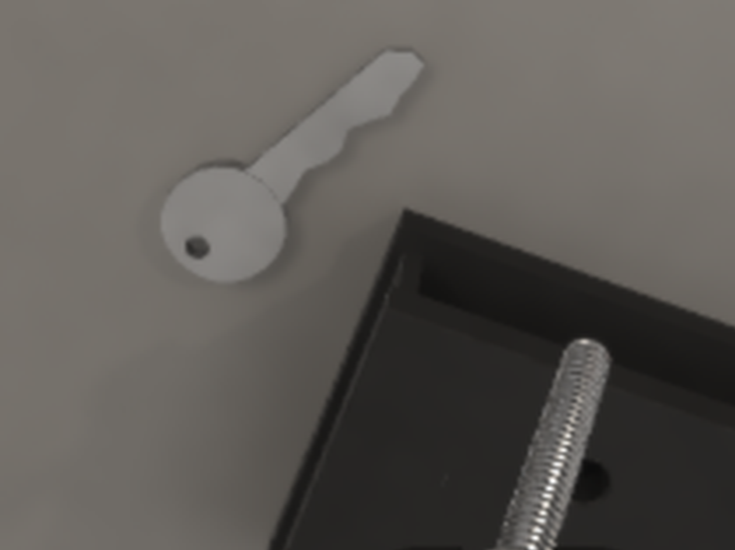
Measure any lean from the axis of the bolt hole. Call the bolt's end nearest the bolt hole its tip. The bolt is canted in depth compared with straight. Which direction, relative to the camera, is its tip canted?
Toward the camera
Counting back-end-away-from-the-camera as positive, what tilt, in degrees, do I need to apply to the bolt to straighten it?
-6 degrees
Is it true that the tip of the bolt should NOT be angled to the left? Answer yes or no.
no
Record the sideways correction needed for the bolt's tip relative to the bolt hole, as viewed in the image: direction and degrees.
Left, 15°
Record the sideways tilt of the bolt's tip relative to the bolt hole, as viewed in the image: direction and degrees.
Right, 15°
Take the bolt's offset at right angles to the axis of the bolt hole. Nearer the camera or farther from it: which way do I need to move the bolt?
Farther from it.
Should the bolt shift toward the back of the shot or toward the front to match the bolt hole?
Toward the back
